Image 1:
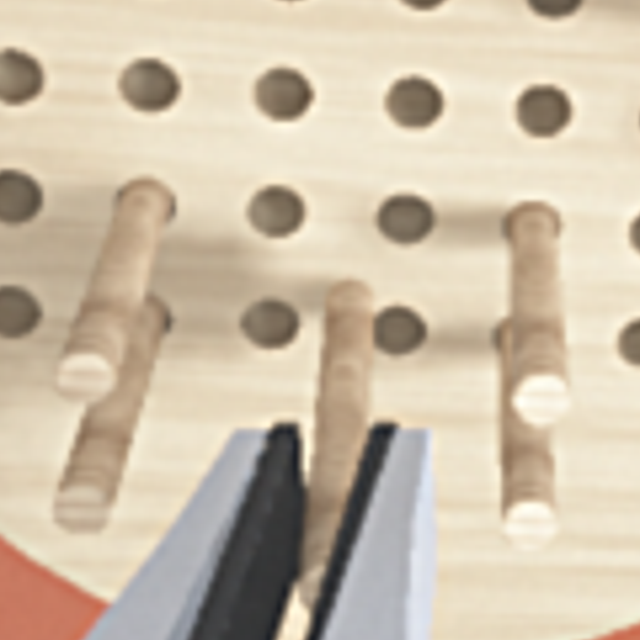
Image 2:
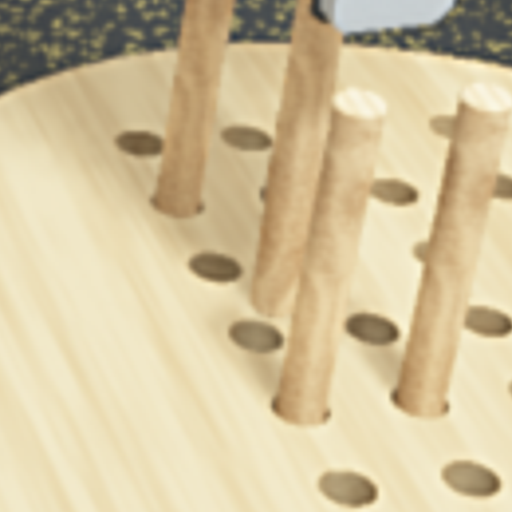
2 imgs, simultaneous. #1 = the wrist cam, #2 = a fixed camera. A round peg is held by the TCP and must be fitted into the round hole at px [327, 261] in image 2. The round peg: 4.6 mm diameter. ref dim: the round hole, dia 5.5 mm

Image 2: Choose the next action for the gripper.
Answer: Move the round peg 4 mm to the right and 10 mm away from the viewer. Then guide it straight in.
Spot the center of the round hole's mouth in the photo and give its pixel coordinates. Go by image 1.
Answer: x=276, y=211
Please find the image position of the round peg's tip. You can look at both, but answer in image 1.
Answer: x=350, y=298
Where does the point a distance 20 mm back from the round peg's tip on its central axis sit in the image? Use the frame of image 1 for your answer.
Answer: x=342, y=412
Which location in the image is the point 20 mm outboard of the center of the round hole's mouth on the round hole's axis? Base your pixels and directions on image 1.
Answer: x=255, y=312
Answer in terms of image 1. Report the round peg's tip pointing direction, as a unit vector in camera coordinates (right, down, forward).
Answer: [-0.13, -0.36, 0.92]
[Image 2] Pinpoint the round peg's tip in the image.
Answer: x=272, y=305
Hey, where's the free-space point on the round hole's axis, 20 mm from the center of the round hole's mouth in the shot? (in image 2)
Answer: x=361, y=85
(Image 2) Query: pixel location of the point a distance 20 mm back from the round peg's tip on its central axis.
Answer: x=301, y=129
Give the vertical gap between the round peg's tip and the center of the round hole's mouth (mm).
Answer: 0
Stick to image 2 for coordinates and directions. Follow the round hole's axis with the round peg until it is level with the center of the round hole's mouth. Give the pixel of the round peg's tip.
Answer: x=272, y=307
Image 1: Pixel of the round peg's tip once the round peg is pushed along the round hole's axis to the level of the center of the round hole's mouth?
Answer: x=350, y=297
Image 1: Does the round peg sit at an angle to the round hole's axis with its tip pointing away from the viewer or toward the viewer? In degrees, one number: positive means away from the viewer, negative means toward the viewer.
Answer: -1
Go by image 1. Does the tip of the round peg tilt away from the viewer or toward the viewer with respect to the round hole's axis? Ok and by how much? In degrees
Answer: 1° toward
